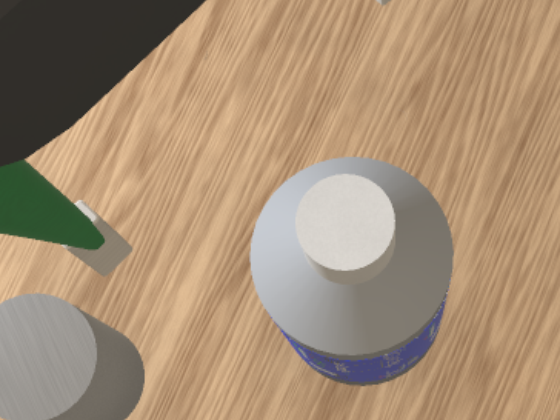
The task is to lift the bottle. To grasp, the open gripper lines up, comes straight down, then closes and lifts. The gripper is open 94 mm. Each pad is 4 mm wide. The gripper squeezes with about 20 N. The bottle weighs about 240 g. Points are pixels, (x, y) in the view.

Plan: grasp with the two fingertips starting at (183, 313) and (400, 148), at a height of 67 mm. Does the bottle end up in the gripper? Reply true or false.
false
